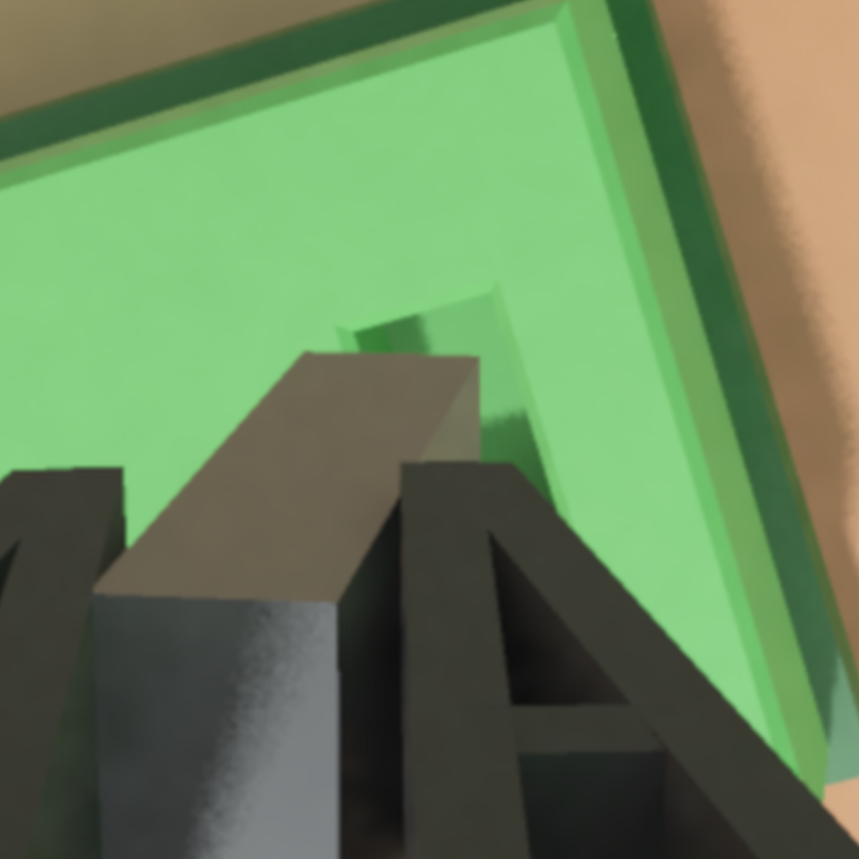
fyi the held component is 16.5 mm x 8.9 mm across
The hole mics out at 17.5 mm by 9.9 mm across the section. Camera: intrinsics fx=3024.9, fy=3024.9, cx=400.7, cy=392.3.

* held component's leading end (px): (391, 514)
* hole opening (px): (457, 436)
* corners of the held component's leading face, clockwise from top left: (303, 350), (480, 355), (478, 676), (305, 669)
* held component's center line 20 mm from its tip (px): (328, 624)
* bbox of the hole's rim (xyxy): [350, 294, 563, 575]
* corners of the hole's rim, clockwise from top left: (350, 333), (488, 294), (563, 538), (427, 575)
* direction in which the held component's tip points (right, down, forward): [0.14, -0.20, 0.97]
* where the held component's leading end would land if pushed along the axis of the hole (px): (523, 322)
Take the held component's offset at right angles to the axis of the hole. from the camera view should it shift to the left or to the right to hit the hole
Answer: to the left
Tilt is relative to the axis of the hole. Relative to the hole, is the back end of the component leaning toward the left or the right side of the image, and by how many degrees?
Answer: Toward the right side, 2 degrees
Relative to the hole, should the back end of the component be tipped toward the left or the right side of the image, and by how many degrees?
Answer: Toward the left side, 2 degrees
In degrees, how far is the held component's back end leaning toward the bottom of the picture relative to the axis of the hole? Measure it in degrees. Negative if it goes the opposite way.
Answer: 0
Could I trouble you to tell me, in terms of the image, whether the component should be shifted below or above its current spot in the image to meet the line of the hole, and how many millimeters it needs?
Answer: Below, 8 mm
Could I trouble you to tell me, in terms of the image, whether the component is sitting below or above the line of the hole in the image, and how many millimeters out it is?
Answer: Above, 8 mm
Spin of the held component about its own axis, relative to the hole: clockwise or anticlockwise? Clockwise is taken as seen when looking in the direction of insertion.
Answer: clockwise
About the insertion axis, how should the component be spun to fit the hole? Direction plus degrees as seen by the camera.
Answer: CCW 18°
